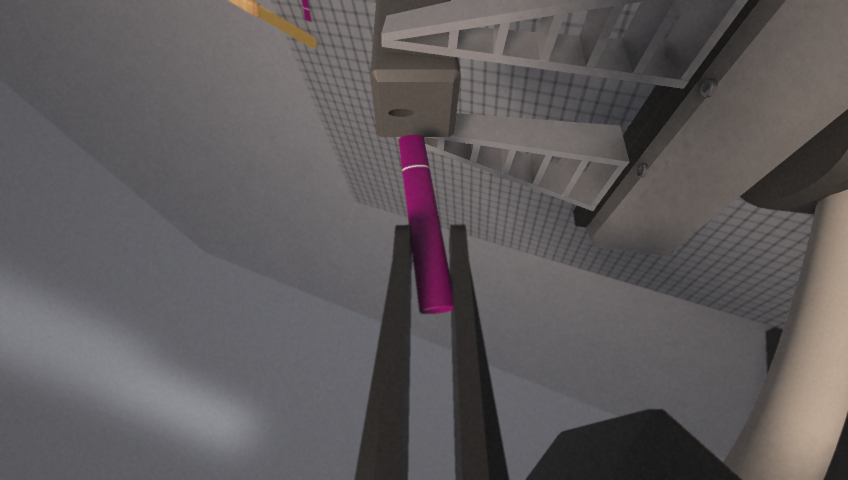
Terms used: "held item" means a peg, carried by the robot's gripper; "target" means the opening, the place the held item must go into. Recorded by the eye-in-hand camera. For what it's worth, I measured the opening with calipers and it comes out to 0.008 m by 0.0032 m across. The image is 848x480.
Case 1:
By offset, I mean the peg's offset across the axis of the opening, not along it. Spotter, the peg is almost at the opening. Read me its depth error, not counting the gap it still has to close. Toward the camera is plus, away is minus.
-2 mm
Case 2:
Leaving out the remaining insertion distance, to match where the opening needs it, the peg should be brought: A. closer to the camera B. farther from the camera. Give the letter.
A
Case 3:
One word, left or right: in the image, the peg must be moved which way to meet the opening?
left
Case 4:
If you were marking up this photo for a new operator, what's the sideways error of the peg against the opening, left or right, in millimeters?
Right, 3 mm
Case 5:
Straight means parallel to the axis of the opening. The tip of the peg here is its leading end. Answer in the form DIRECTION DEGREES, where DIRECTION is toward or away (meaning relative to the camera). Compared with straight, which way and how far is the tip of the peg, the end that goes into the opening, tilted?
away 7
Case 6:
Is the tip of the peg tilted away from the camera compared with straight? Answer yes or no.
yes
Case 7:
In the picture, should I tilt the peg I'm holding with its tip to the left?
No
